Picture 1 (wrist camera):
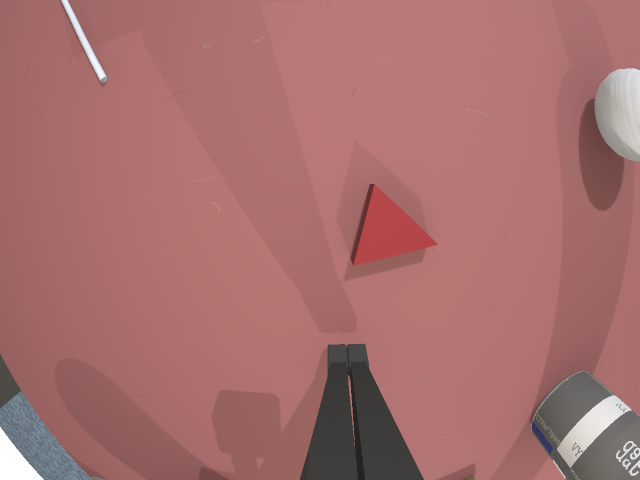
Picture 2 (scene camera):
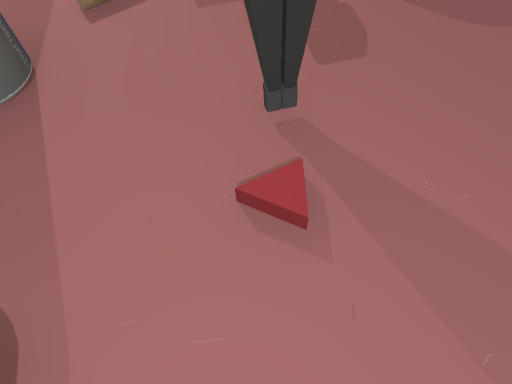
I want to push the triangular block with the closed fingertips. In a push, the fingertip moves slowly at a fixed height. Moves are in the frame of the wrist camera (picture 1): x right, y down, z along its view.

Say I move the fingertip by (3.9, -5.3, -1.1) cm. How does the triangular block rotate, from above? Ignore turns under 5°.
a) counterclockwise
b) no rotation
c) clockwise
a

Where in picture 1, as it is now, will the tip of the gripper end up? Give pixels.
(436, 238)

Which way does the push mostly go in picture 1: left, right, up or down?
up
